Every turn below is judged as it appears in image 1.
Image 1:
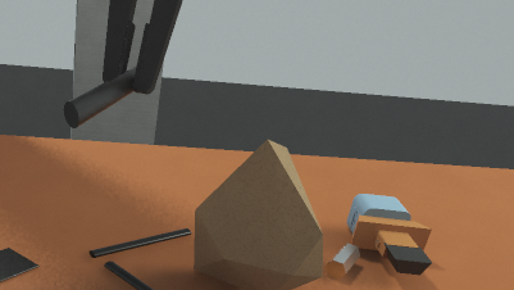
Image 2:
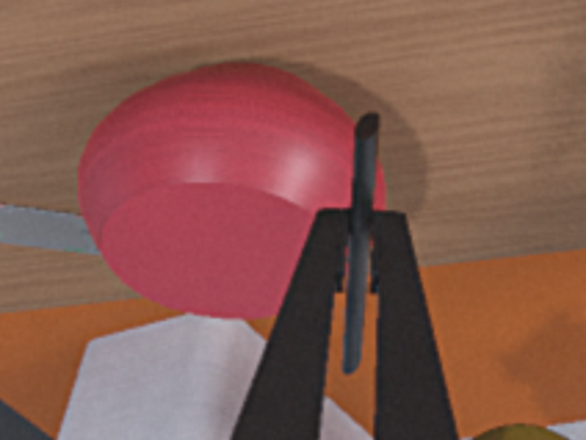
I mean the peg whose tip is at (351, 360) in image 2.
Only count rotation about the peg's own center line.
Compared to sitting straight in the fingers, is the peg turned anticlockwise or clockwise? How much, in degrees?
anticlockwise, 20°

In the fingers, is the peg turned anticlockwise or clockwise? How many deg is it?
anticlockwise, 20°

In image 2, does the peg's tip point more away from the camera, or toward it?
away
